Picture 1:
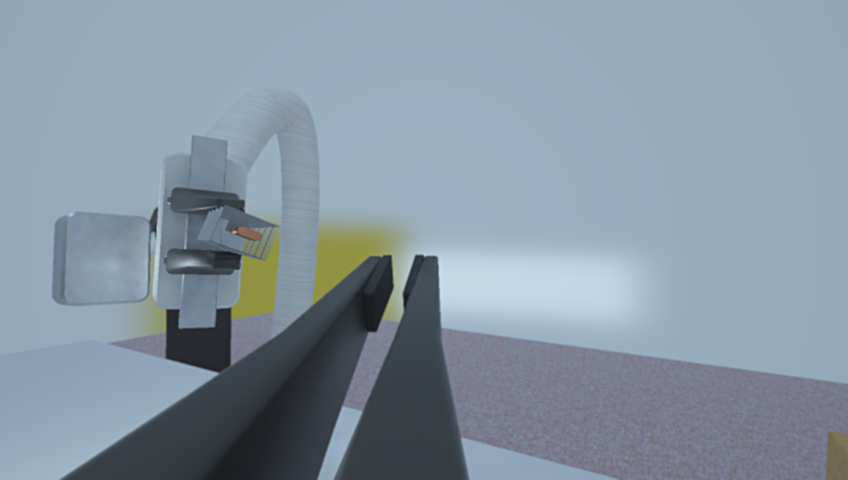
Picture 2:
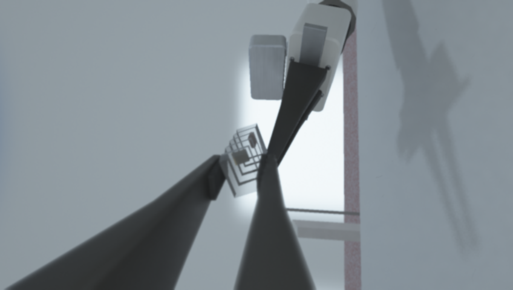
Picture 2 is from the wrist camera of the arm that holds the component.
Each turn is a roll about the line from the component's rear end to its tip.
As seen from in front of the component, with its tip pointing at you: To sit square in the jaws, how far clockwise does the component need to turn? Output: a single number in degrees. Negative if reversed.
-18
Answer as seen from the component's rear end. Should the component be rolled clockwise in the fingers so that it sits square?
Yes
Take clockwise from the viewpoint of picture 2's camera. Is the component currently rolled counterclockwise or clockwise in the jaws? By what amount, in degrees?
18° counterclockwise
